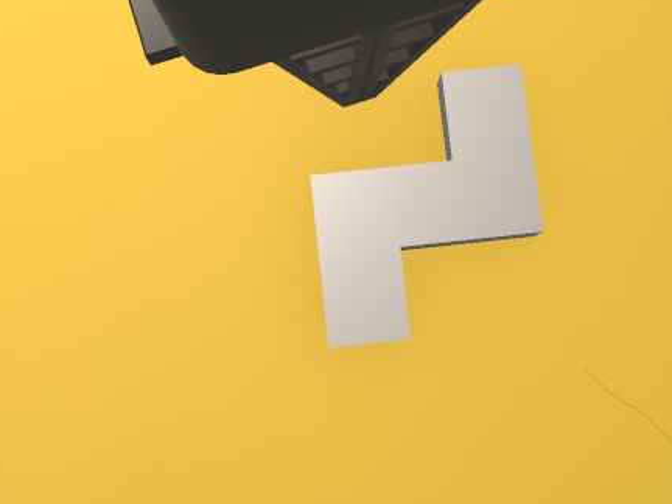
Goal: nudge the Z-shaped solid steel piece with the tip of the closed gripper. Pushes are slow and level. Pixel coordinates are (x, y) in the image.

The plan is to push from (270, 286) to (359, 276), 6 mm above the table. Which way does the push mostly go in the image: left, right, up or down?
right

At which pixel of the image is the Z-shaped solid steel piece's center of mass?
(424, 206)

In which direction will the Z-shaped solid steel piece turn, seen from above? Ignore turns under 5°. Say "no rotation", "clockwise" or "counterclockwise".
counterclockwise
